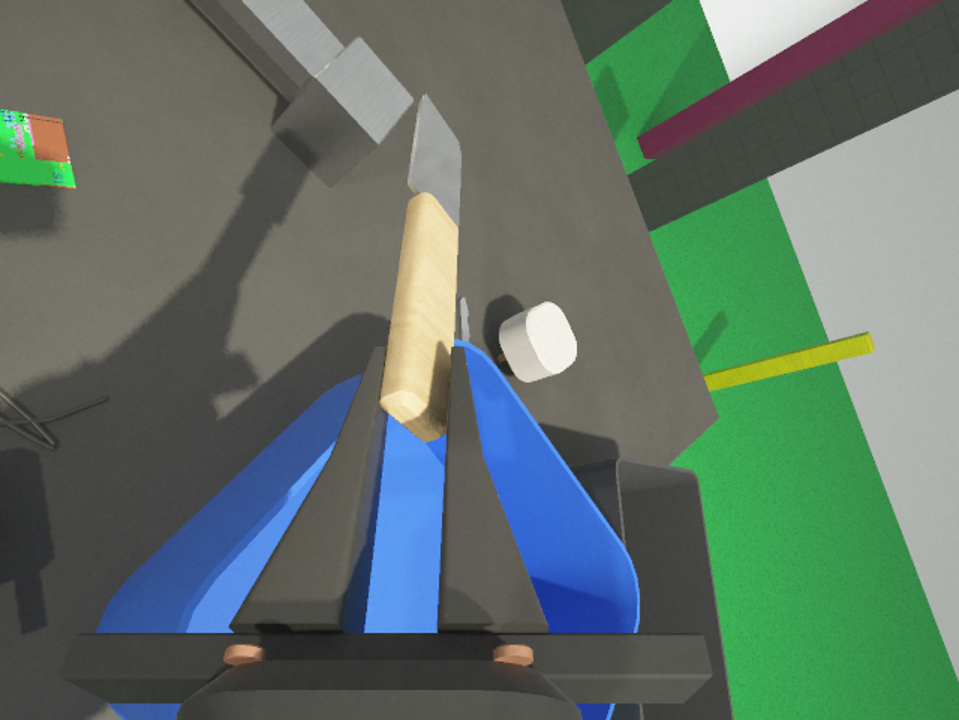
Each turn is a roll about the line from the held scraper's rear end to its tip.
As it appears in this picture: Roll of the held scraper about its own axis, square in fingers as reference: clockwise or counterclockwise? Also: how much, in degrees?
Counterclockwise, 31.5°

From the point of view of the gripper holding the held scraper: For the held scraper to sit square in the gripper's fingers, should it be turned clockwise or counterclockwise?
Clockwise

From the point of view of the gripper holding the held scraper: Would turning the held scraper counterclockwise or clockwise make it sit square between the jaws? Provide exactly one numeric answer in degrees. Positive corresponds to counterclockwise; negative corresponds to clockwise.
-31.5

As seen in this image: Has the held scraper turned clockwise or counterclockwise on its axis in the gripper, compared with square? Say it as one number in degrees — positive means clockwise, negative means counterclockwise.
-31.5
